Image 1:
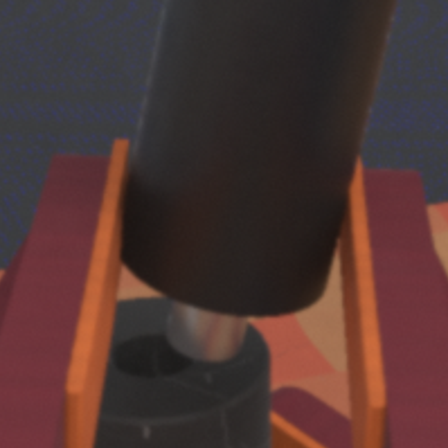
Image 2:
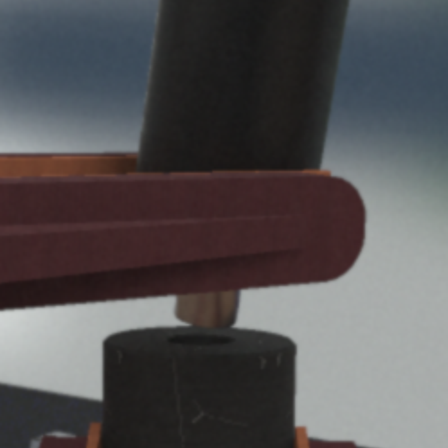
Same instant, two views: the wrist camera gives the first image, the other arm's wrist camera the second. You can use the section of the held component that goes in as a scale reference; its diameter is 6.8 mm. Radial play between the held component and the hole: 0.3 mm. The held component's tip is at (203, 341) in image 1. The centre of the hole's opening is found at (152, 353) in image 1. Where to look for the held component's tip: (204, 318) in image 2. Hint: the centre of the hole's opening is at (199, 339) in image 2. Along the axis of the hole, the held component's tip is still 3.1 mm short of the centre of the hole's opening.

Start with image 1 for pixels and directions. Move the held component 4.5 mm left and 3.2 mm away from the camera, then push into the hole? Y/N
No. Tilt the held component's rear end 12° left, pivoting on its tip. Then make that move, and guide it straight in.
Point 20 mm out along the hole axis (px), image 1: (149, 148)
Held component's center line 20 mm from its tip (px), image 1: (250, 134)
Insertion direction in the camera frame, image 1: [0.00, 0.96, 0.30]
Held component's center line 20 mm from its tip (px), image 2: (233, 132)
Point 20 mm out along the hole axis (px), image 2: (202, 155)
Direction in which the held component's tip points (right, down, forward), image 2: [-0.14, 0.95, 0.27]
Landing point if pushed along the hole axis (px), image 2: (204, 347)
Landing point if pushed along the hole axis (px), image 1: (203, 372)
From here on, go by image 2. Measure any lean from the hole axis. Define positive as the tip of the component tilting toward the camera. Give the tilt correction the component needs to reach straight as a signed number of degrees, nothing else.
9
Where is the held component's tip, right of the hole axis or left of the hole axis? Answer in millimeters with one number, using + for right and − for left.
+0.5
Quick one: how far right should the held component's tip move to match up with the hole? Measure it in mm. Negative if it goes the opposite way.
-0.5
